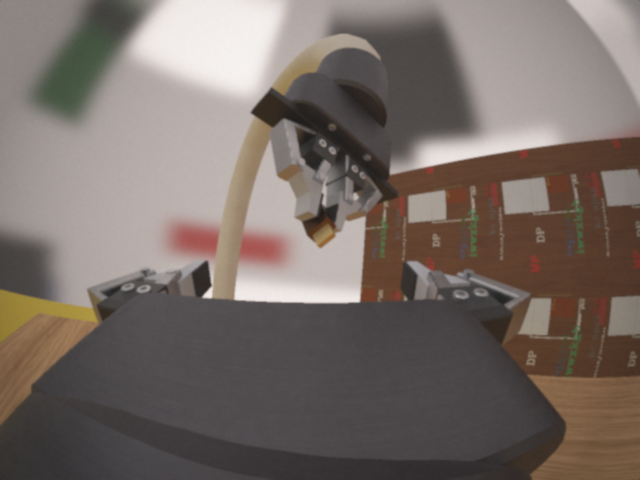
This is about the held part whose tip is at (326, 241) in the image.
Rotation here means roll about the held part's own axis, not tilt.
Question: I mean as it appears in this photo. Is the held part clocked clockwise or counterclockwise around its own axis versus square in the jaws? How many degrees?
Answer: clockwise, 12°
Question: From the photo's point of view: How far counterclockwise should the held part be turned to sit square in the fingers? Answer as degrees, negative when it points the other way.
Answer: 12
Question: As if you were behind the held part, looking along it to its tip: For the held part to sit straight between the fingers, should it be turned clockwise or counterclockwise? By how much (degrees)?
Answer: clockwise, 12°
